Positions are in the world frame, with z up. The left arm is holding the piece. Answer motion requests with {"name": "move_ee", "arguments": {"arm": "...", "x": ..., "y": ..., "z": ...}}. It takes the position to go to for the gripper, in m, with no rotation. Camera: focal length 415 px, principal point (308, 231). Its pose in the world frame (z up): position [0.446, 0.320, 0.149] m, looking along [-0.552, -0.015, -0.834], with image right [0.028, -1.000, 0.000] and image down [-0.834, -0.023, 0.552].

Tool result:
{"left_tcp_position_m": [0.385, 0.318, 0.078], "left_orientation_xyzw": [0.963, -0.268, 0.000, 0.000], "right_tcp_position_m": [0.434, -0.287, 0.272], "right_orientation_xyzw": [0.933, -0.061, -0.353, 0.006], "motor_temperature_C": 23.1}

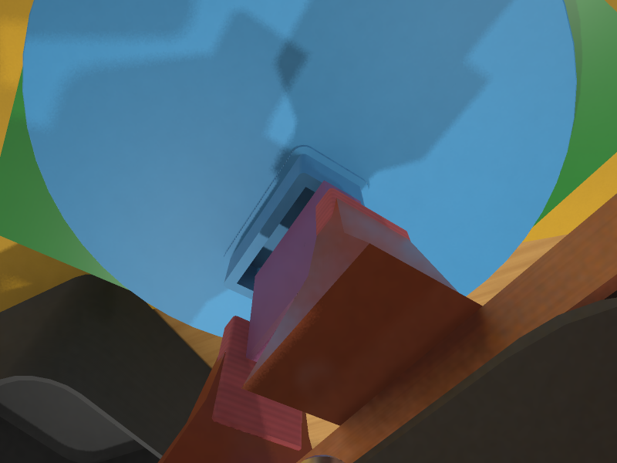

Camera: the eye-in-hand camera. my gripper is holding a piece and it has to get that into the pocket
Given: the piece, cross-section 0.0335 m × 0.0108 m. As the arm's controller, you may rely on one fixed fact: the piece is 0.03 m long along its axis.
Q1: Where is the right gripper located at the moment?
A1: [0.434, -0.287, 0.272]

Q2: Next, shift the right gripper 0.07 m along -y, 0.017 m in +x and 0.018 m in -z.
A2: {"name": "move_ee", "arguments": {"arm": "right", "x": 0.451, "y": -0.357, "z": 0.254}}

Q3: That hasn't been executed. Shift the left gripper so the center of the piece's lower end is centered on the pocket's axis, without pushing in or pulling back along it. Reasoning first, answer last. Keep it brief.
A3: Now at [0.385, 0.318, 0.078]
Move by [-0.004, 0.004, 0.000]
x: 0.385 - 0.004 = 0.381
y: 0.318 + 0.004 = 0.322
z: 0.078 + 0.000 = 0.078
Answer: {"name": "move_ee", "arguments": {"arm": "left", "x": 0.381, "y": 0.322, "z": 0.078}}
